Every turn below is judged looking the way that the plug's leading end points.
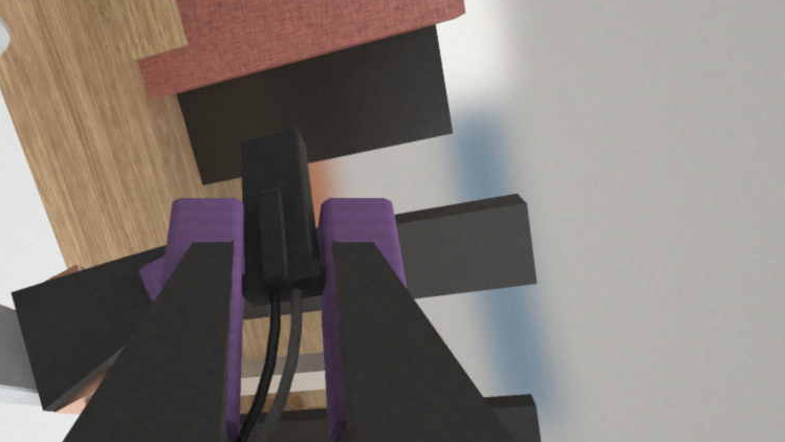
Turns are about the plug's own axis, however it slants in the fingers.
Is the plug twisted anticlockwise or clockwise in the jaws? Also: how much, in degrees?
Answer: 19° anticlockwise
